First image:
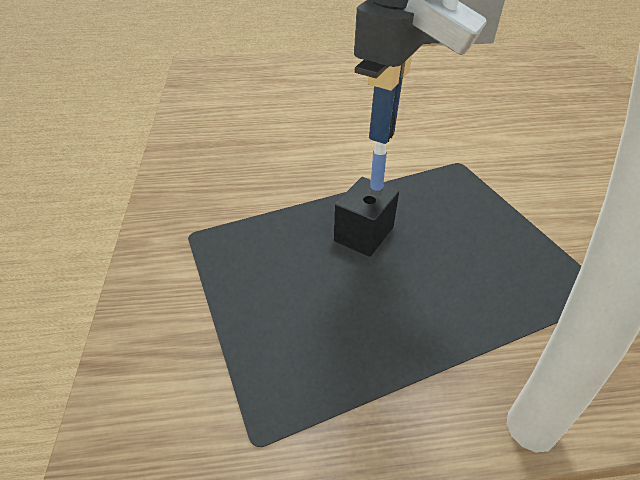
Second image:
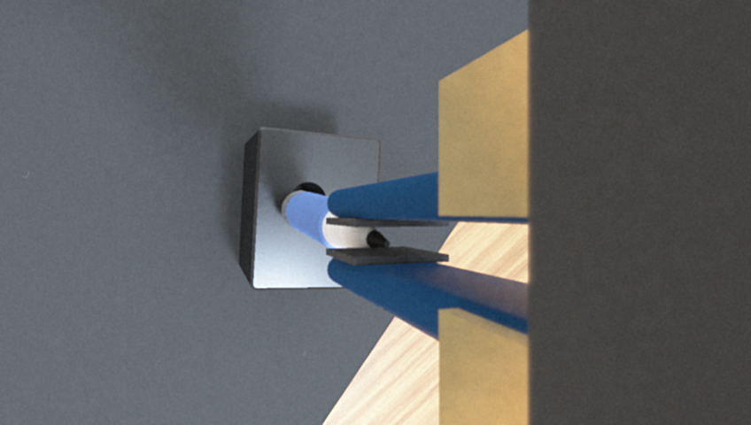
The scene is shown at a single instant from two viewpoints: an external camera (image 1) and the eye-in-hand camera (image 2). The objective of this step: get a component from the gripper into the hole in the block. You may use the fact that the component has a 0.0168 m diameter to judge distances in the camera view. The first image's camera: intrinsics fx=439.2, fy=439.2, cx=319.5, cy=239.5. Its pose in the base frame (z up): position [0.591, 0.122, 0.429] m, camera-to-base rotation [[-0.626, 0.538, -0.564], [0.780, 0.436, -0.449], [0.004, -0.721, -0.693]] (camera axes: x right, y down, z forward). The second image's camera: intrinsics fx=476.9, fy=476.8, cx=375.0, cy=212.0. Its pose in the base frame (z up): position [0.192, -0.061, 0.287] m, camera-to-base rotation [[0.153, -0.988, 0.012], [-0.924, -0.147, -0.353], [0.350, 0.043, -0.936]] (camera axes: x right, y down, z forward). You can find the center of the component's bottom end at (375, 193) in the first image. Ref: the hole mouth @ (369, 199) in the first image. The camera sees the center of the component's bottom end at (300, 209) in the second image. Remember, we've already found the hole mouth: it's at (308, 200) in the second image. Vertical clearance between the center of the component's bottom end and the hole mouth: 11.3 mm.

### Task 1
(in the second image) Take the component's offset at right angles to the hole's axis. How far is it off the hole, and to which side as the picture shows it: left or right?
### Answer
6.3 mm to the left

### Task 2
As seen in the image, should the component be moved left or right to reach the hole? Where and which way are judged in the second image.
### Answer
Right

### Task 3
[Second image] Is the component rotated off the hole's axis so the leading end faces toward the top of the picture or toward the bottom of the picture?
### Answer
up

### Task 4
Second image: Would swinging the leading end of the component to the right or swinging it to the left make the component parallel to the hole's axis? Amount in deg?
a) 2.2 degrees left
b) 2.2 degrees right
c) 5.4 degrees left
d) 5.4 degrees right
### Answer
b

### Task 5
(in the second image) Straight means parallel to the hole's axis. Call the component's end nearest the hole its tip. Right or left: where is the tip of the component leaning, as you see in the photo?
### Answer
left

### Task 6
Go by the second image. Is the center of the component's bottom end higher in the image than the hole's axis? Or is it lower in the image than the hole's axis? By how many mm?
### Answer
3.9 mm lower
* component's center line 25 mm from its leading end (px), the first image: (377, 176)
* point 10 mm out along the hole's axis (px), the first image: (370, 193)
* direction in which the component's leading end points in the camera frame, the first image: [0.00, 0.77, 0.64]
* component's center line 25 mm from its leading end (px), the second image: (315, 215)
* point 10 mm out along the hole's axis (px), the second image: (313, 200)
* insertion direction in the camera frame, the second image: [-0.35, -0.04, 0.94]
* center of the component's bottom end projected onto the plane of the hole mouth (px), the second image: (295, 208)
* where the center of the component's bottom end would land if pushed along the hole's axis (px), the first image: (375, 199)
